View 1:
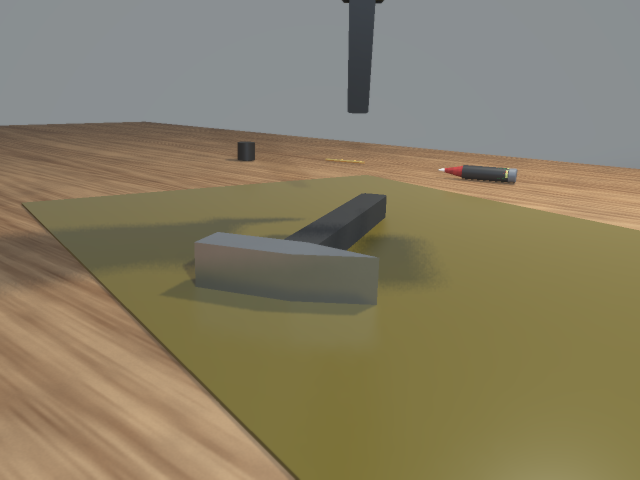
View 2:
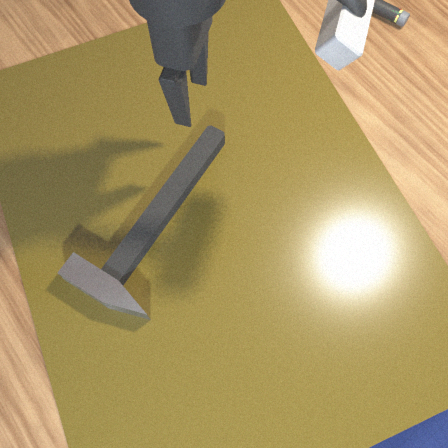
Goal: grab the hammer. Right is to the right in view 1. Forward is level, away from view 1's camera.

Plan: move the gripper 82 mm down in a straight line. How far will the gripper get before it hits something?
About 72 mm
